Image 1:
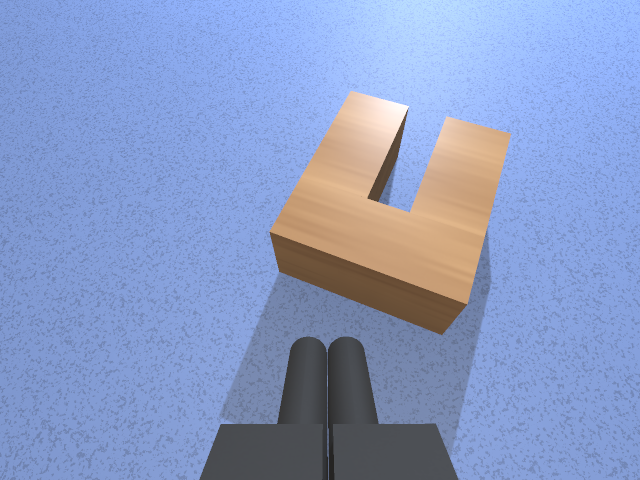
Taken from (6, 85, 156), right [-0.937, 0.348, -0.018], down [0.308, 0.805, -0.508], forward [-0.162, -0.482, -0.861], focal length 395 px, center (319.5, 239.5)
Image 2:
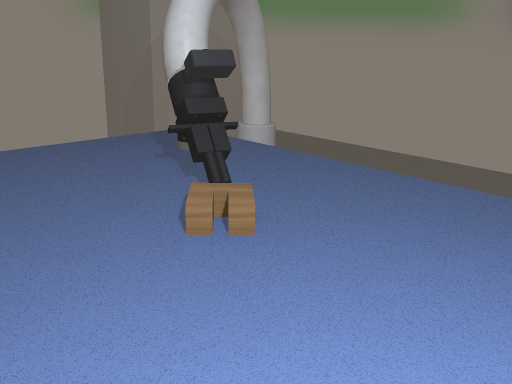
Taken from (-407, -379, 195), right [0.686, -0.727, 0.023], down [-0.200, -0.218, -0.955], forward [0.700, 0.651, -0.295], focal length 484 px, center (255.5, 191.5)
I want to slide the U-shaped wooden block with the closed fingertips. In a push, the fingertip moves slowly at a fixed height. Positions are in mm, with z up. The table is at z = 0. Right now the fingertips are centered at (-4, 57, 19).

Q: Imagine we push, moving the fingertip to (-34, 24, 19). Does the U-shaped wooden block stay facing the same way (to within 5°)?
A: Yes
